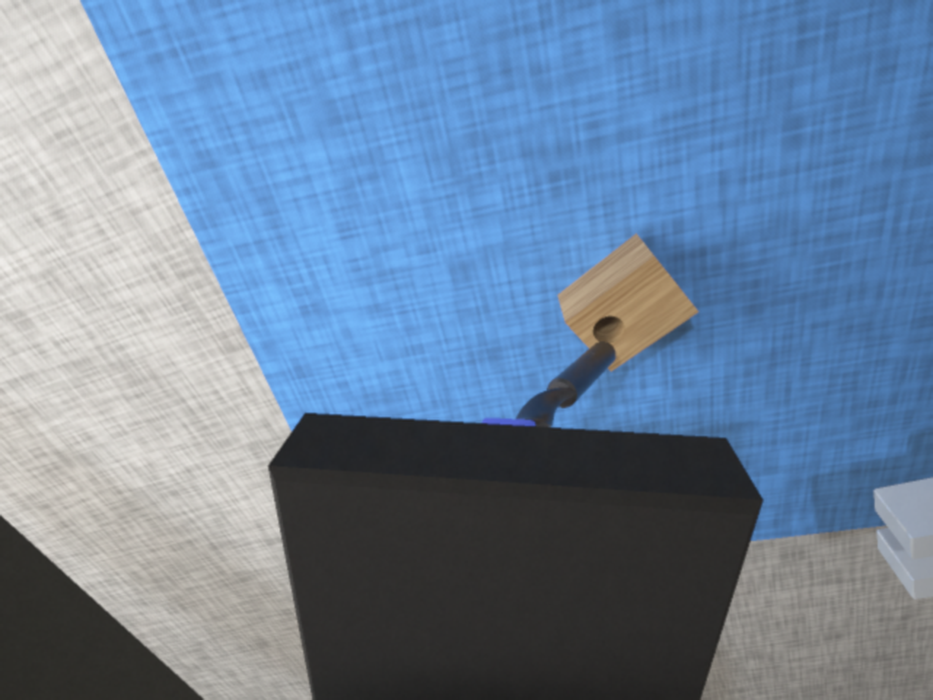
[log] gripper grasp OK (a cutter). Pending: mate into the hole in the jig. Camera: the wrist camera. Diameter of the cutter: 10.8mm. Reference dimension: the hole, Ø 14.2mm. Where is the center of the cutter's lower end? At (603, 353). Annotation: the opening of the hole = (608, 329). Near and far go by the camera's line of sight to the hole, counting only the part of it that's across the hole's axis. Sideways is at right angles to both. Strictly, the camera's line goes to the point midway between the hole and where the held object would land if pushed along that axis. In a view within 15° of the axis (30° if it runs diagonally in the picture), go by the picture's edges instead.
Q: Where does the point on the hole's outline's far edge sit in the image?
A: (613, 342)

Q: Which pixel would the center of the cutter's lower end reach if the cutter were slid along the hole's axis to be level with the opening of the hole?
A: (595, 329)

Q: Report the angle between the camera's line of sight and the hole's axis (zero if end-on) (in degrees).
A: 30

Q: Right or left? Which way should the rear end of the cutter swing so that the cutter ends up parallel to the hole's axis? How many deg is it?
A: 20 degrees right

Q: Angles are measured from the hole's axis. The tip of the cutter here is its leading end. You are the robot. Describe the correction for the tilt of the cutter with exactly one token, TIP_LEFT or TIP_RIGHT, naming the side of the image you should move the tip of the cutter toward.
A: TIP_LEFT

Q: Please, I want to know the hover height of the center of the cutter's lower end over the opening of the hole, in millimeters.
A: 21

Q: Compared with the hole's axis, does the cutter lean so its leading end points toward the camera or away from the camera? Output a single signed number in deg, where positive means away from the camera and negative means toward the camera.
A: 23

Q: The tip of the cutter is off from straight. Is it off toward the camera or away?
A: away

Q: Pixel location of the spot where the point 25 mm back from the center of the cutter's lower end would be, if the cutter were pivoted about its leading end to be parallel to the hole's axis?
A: (616, 386)

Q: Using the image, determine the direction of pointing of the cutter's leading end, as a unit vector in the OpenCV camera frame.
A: [0.50, -0.27, 0.82]

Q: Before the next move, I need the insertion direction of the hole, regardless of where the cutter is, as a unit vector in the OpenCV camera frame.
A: [0.04, -0.50, 0.86]

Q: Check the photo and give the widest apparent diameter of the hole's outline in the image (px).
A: 32

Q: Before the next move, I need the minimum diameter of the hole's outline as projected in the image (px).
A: 27
